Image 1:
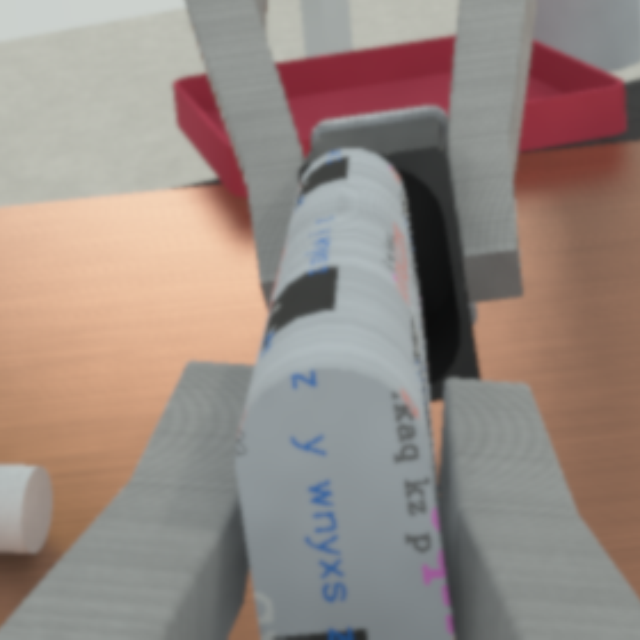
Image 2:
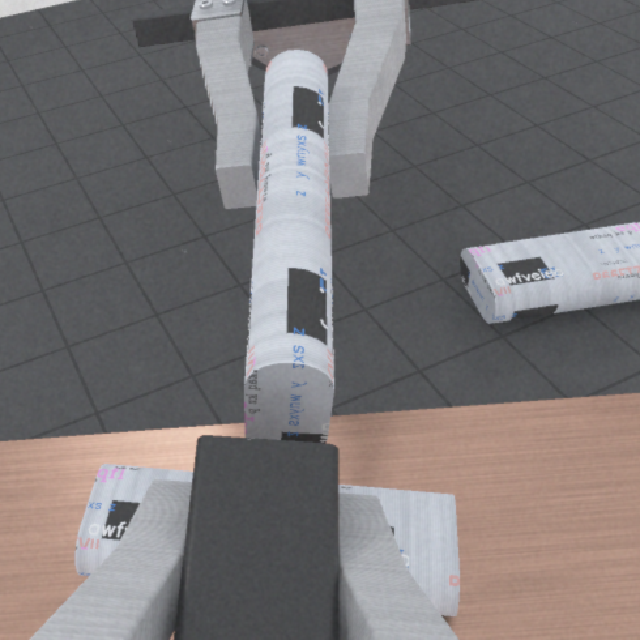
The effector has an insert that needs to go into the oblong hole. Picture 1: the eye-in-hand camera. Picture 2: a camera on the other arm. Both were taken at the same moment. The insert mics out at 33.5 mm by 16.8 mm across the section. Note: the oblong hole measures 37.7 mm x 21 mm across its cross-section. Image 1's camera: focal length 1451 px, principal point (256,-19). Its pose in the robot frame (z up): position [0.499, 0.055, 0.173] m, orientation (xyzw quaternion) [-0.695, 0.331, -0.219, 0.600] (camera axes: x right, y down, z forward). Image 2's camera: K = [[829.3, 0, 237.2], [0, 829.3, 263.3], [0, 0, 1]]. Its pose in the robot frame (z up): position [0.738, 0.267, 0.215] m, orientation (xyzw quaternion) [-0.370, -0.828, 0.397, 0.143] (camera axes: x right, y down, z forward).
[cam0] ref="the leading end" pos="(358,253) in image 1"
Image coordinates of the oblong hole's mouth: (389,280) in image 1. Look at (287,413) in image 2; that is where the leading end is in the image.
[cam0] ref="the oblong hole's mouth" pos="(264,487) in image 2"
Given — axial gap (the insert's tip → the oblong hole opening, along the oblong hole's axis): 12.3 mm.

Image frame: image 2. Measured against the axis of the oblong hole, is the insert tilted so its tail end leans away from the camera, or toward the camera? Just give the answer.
away
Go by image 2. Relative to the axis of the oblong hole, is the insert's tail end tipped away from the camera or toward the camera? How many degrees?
4° away
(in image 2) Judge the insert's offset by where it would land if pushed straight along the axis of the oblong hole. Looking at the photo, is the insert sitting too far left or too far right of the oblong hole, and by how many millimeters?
Too far right, 3.6 mm
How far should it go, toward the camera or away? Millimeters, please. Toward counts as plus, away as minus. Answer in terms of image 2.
-7.2 mm
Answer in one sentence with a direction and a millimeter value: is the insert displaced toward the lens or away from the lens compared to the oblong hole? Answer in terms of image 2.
It is displaced 7.2 mm toward the lens.
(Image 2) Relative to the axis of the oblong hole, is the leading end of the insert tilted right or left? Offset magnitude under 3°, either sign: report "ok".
ok
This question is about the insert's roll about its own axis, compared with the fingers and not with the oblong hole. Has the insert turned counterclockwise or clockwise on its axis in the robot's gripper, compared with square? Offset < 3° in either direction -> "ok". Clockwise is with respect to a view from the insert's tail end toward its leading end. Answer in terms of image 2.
counterclockwise
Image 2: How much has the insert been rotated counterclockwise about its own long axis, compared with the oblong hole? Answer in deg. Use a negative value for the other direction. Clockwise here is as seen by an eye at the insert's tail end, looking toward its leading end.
-1
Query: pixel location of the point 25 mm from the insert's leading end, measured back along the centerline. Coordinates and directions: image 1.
(356,300)
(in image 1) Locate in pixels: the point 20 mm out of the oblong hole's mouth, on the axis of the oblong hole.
(387,308)
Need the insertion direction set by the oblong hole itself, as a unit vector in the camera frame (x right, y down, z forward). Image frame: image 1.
[0.11, -0.01, 0.99]
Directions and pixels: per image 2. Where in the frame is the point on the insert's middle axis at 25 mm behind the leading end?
(289,314)
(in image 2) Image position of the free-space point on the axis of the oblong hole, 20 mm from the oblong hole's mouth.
(270,396)
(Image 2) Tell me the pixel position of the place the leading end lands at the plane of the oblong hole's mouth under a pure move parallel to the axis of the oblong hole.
(284,473)
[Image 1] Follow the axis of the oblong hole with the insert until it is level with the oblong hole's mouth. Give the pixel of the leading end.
(361,239)
